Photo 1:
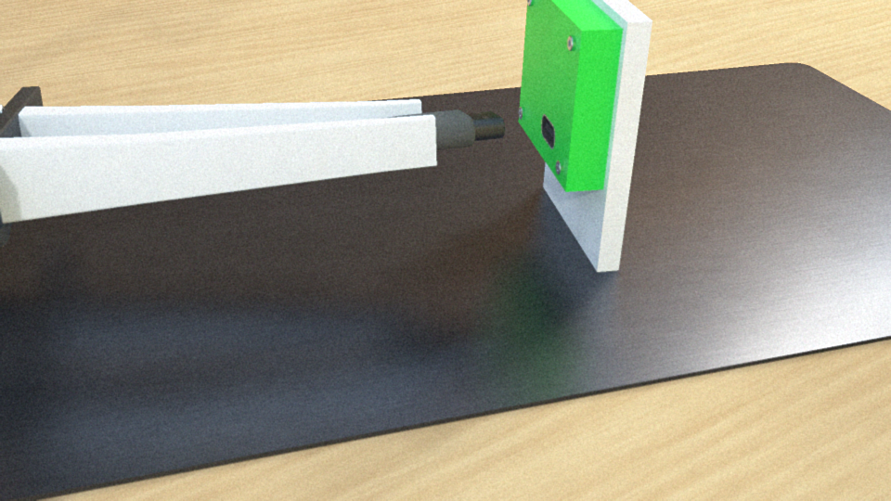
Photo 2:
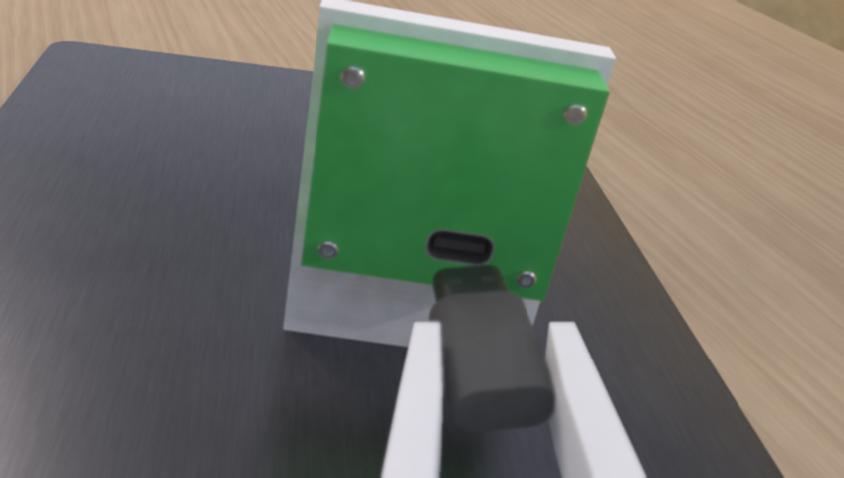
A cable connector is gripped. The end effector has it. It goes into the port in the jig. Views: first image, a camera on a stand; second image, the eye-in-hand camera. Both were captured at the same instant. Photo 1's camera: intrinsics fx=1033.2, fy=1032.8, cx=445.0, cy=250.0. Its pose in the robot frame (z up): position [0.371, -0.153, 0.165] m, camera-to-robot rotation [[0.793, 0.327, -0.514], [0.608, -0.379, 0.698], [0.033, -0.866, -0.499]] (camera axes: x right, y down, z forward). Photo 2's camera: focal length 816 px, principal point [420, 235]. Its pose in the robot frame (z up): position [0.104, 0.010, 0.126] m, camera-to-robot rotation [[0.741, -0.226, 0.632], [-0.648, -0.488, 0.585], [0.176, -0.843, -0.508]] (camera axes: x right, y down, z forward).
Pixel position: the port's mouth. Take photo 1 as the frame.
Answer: [548, 131]

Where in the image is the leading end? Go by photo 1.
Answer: [496, 124]

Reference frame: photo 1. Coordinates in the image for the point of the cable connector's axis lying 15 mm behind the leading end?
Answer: [450, 129]

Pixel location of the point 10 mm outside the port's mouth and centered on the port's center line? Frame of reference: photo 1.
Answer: [517, 133]

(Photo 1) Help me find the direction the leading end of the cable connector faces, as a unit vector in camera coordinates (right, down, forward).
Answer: [0.95, -0.13, 0.29]

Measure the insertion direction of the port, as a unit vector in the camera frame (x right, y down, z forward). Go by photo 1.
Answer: [0.98, -0.07, 0.19]

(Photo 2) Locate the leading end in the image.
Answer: [466, 279]

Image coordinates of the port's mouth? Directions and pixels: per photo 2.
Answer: [459, 247]

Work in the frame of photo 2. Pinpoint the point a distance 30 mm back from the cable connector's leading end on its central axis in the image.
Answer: [498, 386]

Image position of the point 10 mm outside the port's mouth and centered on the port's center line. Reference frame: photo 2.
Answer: [462, 273]

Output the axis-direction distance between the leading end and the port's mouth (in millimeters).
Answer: 16.6 mm

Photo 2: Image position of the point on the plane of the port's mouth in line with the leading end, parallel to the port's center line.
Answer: [462, 234]

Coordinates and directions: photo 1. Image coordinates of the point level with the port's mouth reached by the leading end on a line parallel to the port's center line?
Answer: [549, 121]

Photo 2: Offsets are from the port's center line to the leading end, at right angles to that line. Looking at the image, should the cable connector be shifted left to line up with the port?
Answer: Yes

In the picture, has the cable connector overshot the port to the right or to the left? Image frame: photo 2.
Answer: It has overshot to the right.

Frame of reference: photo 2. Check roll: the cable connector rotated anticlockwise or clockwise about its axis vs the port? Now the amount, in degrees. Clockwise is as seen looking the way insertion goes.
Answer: Anticlockwise, 10°

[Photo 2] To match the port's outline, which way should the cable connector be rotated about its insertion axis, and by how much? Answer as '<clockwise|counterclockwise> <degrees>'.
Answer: clockwise 10

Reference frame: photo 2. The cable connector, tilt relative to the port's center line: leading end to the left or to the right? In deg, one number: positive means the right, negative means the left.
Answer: -7

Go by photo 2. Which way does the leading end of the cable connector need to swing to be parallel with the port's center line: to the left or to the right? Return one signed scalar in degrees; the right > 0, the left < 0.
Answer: 7

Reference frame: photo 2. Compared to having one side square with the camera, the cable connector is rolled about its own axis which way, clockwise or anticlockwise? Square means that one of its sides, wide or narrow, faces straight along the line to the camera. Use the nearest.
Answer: Clockwise

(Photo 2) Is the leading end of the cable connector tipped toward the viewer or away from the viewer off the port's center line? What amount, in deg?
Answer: Toward, 2°

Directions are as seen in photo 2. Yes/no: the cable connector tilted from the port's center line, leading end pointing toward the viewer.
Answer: Yes

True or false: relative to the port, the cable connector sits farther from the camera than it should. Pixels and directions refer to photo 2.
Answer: False

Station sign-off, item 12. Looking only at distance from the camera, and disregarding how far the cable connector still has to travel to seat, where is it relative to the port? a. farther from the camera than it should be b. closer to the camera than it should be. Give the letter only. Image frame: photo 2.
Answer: b

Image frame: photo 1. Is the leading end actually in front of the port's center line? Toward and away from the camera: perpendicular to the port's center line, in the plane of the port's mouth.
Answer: Yes
